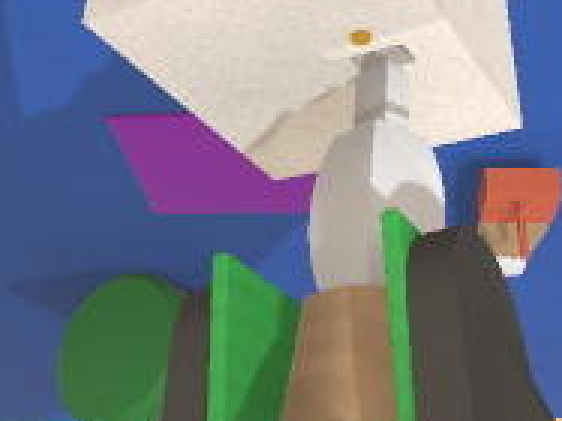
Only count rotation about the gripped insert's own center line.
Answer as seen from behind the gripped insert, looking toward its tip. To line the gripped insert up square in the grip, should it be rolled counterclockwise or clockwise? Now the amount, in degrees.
Clockwise, 26 deg
